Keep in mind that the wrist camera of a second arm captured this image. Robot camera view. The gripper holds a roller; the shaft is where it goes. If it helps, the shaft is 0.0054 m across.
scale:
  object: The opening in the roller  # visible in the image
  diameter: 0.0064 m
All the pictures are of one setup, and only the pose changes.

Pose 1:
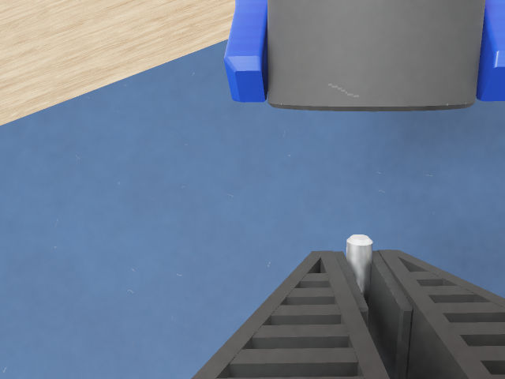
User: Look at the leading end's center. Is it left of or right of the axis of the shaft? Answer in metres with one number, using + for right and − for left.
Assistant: 0.0000
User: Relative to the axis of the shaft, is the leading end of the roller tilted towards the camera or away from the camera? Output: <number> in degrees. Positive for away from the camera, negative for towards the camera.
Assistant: 0
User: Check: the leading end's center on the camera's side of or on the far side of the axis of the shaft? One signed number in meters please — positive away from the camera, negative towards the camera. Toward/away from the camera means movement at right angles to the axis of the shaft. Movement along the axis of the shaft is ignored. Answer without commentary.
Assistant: 0.0000
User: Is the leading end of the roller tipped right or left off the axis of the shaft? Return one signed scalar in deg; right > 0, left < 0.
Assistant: 0
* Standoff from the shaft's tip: 0.0278 m

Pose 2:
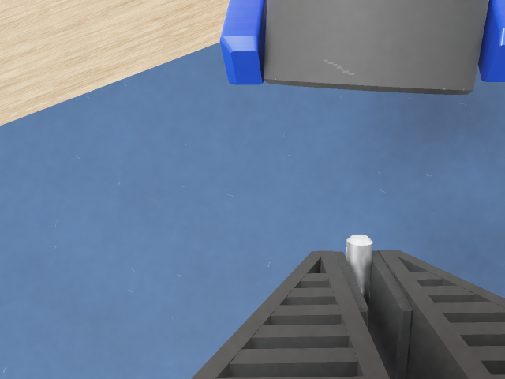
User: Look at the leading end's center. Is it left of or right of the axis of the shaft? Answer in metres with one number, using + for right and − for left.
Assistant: -0.0008
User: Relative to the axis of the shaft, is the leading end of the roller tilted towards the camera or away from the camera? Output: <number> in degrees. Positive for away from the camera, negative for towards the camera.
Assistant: 0
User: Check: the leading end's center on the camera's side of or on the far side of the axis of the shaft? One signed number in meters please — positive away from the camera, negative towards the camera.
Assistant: -0.0014
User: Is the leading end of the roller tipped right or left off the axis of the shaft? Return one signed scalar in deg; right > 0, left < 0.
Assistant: -4
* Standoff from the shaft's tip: 0.0312 m

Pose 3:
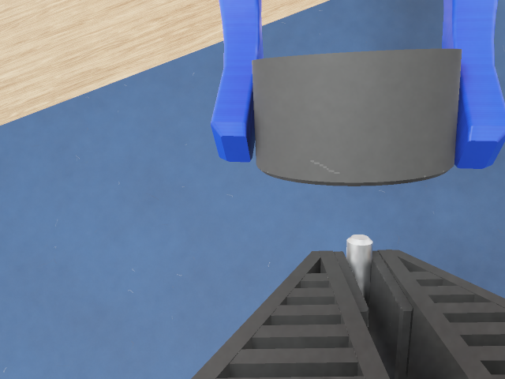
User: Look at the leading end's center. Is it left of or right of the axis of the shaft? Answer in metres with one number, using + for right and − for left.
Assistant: -0.0025
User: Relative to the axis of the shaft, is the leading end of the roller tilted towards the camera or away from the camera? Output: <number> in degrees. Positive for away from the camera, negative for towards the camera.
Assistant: 1
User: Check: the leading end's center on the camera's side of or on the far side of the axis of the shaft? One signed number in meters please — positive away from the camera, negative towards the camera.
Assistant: 0.0001
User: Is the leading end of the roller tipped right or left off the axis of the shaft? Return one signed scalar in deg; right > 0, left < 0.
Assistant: 2
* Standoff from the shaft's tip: 0.0158 m

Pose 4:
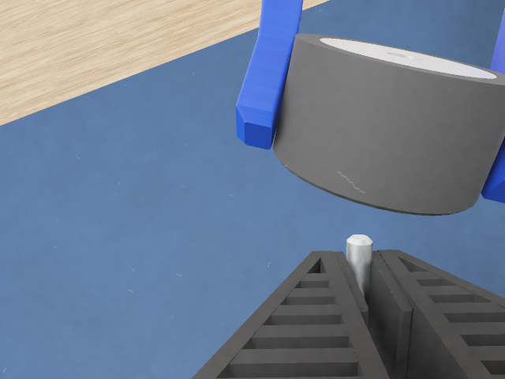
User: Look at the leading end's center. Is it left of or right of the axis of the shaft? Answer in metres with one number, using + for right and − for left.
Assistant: 0.0014
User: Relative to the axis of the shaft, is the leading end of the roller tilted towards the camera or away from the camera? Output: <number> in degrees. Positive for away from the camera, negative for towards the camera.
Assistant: 8
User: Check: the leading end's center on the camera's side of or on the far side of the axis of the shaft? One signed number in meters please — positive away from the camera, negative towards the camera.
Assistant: -0.0046
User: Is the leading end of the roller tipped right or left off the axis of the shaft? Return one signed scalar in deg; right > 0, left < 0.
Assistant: -13
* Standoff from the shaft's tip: 0.0158 m

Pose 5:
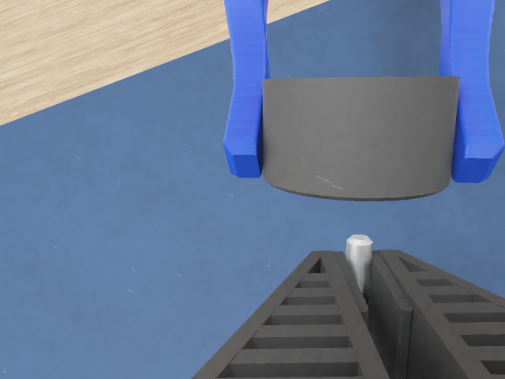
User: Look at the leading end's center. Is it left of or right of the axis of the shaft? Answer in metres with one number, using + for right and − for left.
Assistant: -0.0021
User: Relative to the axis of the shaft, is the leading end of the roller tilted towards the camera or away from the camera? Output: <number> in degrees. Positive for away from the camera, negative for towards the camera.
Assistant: 0
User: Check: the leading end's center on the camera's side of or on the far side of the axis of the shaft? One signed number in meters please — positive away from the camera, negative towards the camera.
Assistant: 0.0047
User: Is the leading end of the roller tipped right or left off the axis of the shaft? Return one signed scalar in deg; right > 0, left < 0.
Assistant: 0
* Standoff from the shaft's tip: 0.0116 m

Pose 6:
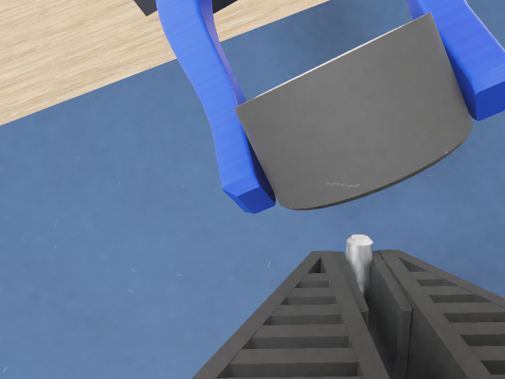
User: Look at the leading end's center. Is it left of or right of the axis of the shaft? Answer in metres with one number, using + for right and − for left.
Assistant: 0.0013
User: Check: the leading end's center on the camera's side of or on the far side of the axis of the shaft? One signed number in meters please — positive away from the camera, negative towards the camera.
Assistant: -0.0030
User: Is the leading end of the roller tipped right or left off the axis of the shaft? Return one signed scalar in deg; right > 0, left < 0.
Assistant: 24
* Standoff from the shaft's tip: 0.0164 m

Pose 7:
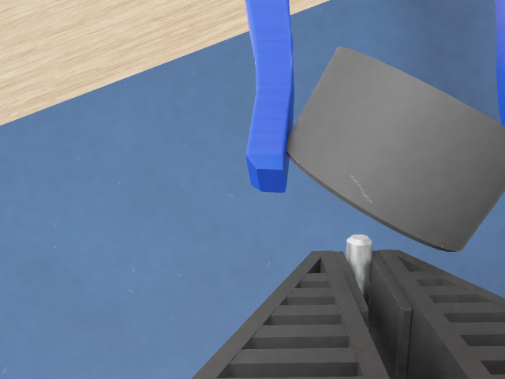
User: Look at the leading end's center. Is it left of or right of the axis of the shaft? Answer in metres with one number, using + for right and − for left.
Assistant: 0.0013
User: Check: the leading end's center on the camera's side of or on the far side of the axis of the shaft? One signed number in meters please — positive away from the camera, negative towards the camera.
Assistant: -0.0042
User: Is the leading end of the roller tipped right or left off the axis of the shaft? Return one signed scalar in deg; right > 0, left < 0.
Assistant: -28
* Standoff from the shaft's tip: 0.0105 m

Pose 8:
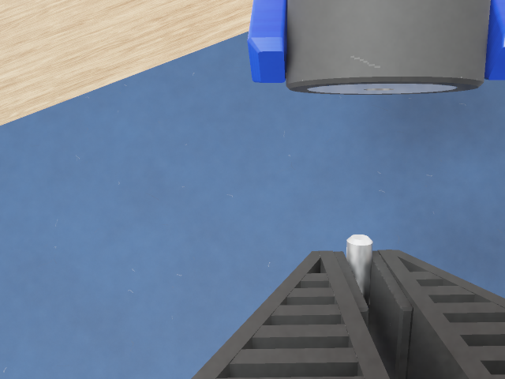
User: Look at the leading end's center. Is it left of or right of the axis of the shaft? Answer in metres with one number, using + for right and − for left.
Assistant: 0.0024
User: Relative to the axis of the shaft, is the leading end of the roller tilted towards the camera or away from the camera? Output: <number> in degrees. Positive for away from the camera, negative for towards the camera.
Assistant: -5
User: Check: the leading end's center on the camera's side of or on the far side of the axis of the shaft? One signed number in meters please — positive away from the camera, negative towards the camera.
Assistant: 0.0065
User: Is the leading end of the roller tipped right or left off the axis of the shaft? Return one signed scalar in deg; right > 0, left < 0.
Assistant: 0
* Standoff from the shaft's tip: 0.0308 m
